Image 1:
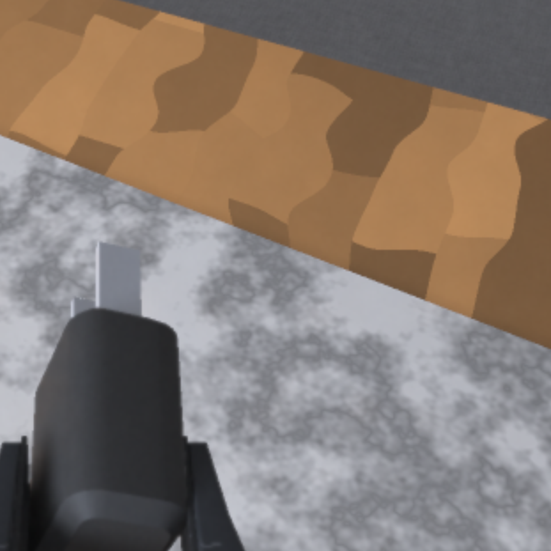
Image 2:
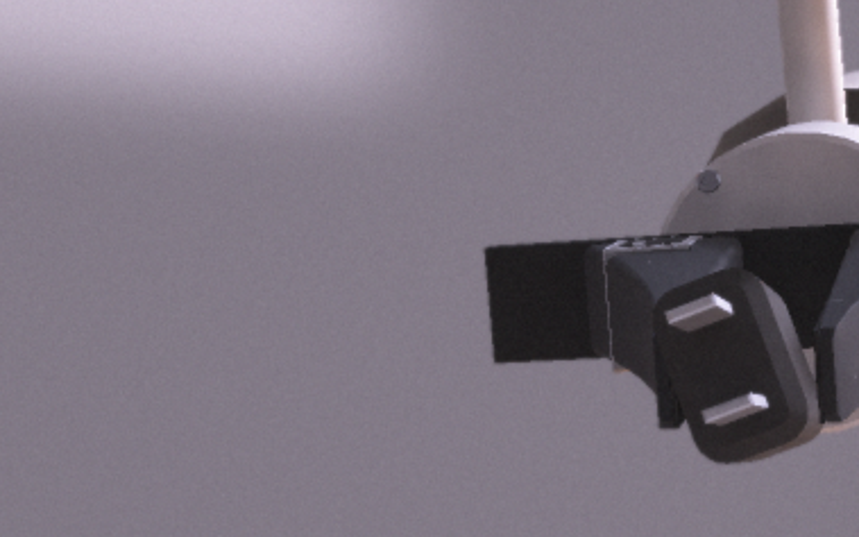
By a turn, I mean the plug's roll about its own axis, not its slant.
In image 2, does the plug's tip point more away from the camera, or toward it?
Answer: Toward
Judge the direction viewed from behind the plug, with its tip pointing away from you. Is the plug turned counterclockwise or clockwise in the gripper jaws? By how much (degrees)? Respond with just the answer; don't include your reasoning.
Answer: Clockwise, 18°
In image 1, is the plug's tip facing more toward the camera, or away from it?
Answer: Away
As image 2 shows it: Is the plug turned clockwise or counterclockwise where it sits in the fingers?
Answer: Counterclockwise
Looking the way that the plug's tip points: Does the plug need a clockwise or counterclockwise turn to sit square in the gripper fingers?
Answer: Counterclockwise
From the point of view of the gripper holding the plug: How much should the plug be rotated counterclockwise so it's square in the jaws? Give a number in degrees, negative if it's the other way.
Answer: 18
